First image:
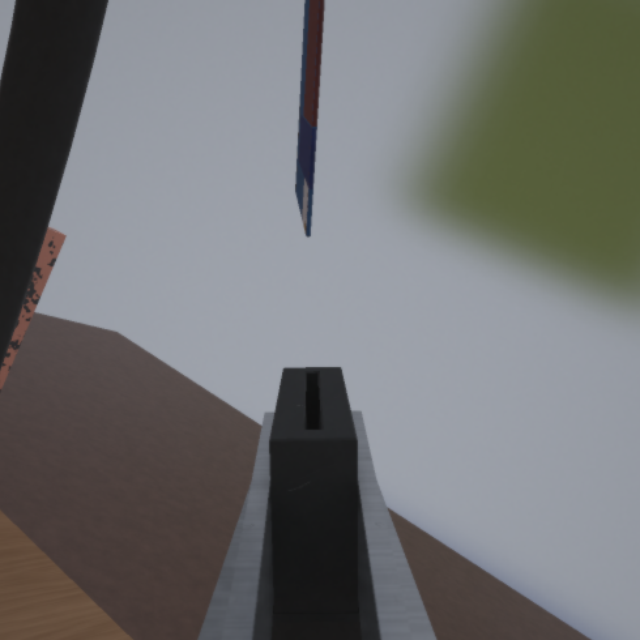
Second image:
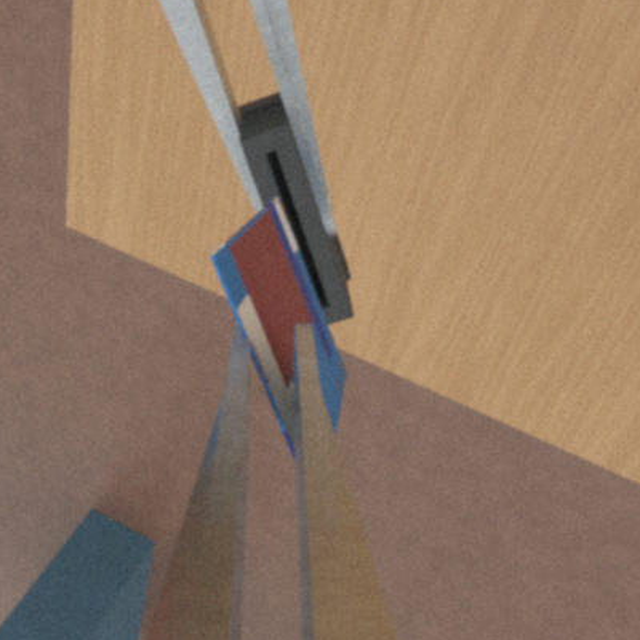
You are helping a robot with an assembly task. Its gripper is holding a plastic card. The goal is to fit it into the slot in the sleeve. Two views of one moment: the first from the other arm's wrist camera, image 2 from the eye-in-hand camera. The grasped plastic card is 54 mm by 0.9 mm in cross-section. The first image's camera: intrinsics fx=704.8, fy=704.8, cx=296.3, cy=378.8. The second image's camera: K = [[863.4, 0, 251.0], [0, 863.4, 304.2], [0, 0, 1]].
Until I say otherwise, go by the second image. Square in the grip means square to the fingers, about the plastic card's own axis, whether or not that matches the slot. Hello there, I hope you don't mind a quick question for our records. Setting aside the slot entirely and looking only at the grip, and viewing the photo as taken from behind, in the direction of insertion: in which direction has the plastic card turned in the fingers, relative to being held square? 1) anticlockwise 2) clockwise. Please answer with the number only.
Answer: 1
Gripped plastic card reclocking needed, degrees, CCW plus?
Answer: -22°
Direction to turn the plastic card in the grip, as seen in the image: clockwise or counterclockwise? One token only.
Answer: clockwise
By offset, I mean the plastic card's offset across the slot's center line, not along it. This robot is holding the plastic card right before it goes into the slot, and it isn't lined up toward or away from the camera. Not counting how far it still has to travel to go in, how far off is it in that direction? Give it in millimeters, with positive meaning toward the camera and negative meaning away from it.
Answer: -1.7 mm
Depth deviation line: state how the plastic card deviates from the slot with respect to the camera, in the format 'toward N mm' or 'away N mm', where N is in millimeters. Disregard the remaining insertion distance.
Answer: away 1.7 mm
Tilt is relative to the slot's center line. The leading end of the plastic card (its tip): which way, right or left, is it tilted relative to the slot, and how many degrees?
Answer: Right, 7°
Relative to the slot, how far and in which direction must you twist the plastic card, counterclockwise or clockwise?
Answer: Twist it 4° clockwise.
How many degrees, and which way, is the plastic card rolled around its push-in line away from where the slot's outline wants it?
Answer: 4° counterclockwise.
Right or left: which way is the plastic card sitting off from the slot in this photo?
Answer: right
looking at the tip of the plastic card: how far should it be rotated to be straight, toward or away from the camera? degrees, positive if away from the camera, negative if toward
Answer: -10°
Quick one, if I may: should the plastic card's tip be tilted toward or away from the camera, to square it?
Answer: Toward
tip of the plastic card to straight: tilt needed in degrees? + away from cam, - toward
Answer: -10°
